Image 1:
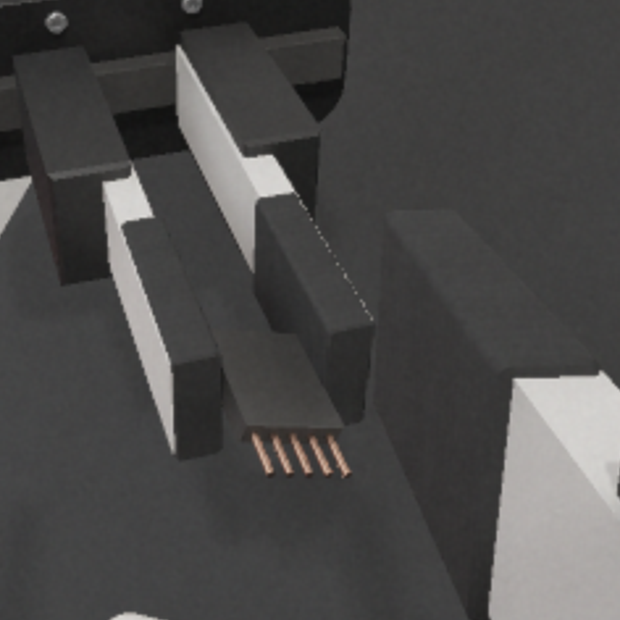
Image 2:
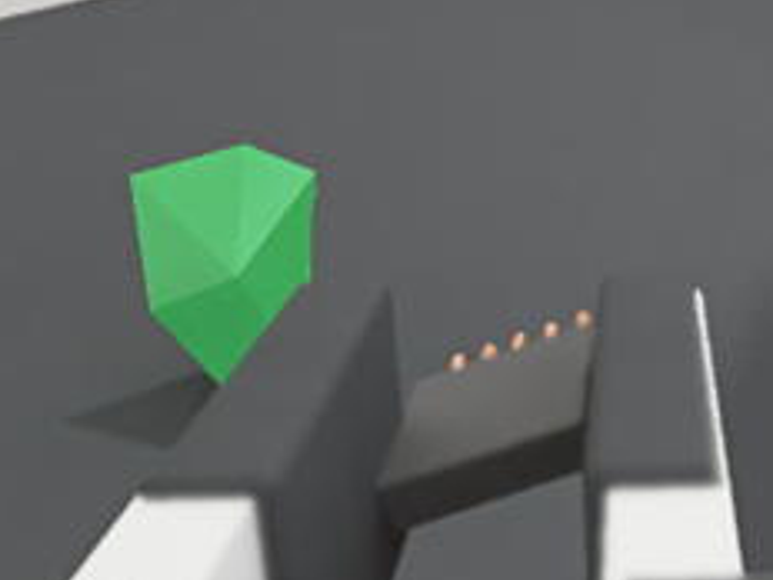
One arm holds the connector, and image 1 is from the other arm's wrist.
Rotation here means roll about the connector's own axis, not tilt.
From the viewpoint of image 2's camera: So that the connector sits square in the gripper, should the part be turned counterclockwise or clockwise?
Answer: Clockwise
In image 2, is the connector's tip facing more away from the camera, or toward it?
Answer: Away
